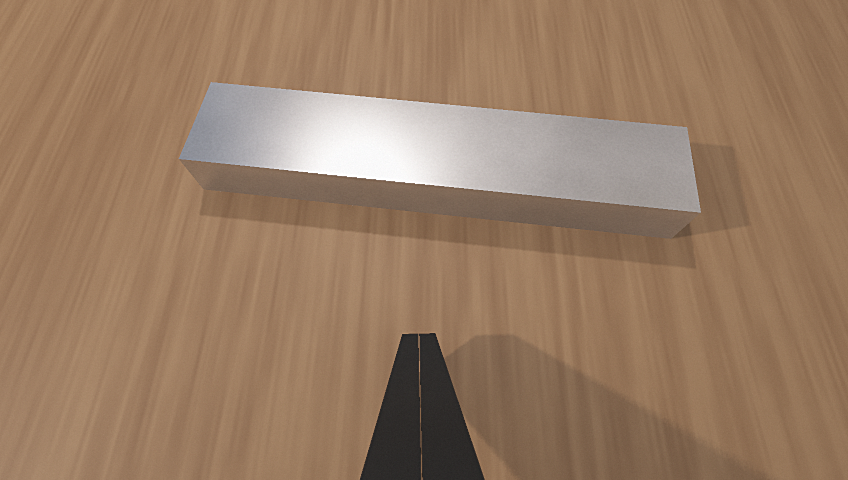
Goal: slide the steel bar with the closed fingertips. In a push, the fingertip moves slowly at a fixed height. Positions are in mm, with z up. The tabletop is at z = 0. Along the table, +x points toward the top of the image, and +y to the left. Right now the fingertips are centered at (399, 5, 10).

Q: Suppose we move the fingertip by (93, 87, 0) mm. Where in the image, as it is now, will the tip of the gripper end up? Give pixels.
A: (176, 88)

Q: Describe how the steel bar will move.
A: It slides, and turns clockwise by about 15° (seen from above).

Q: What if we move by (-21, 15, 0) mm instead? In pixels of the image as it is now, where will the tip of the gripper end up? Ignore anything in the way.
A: (357, 434)

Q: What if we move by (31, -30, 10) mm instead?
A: (525, 232)
